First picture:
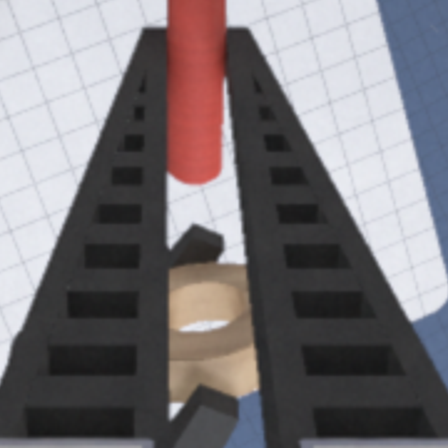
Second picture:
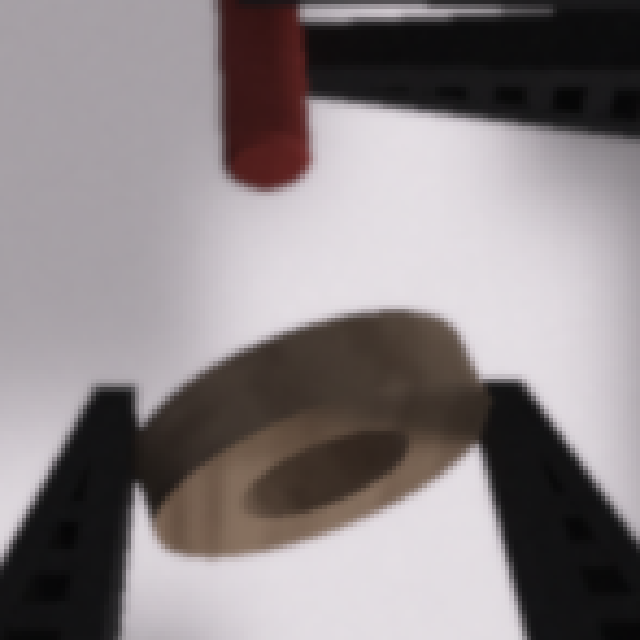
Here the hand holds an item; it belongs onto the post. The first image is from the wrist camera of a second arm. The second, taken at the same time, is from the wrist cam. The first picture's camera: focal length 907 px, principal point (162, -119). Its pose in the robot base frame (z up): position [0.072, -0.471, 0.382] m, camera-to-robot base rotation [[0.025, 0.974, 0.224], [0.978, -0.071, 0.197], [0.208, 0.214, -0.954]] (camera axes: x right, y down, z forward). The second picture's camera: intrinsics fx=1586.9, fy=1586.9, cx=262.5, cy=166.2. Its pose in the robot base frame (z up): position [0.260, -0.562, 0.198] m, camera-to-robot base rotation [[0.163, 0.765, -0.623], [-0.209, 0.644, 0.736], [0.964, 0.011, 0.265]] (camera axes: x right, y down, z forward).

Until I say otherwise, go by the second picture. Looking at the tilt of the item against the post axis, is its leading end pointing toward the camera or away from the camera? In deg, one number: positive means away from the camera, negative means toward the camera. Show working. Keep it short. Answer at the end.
If it were straight, the item would be seen about 58° from end-on
It's seen about 68° from end-on
Its tail end leans 68 - 58 = 10° away from the camera, so its leading end points toward the camera
Final answer: -10
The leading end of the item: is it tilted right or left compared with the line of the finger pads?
Left
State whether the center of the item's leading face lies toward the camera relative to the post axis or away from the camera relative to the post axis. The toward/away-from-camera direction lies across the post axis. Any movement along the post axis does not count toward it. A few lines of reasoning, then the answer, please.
The second picture: leading end at (297, 403), post at (267, 167)
The first picture: leading end at (201, 305), post at (194, 171)
Let g be the gap along the axis, d the offset away from the second picture's camera, and s the offset to the right in the second picture
s ≈ 1.5 mm
In the second picture it looks 22.5 mm out along the axis: 0.76 g + 0.65 d = 22.5
In the first picture it looks 1.6 mm across the axis (right is positive): 1.0 d - 0.01 s = 1.6
Solving: g = 28.2 mm, d = 1.6 mm
Final answer: Away
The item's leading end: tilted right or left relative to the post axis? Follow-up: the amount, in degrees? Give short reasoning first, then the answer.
Leading end at (297, 403)
10 mm back along its center line: (335, 498)
If it were straight, that would be at (304, 498)
The difference has a component of 31.0 px right
At about 10.95 px/mm, that's 31.0 / 10.95 = 2.8 mm
Its tail end leans asin(2.8 / 10) = 16° that way, so its leading end points left
Final answer: Left, 16°
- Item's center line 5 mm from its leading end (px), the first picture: (204, 332)
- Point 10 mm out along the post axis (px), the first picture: (193, 218)
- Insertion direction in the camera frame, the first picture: [0.00, -0.94, -0.34]
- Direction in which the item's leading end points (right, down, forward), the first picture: [-0.13, -0.99, -0.05]
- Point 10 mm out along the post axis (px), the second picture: (272, 242)
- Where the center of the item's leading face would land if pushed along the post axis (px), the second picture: (282, 176)
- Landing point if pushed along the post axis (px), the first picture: (203, 176)
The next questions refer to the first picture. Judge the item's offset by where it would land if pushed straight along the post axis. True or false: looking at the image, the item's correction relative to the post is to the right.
False
